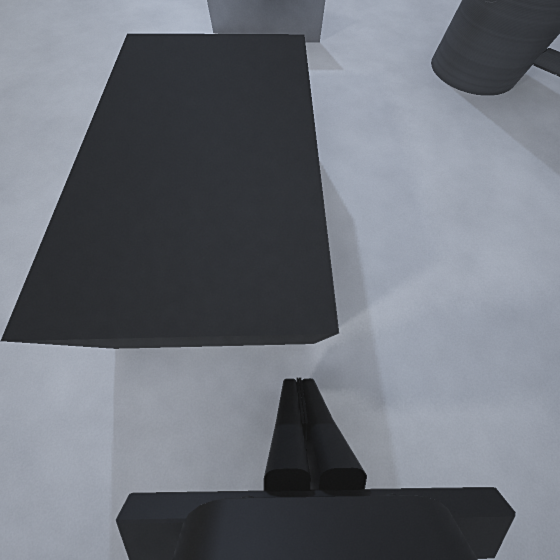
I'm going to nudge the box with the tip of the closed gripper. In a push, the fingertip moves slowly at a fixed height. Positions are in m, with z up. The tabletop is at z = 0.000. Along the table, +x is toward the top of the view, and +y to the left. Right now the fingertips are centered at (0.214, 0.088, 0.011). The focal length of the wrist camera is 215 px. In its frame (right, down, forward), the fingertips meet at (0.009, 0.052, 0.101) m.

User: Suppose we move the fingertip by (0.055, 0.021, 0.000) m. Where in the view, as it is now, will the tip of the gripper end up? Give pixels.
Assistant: (257, 280)

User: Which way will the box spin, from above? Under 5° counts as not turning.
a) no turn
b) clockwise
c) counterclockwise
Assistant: a
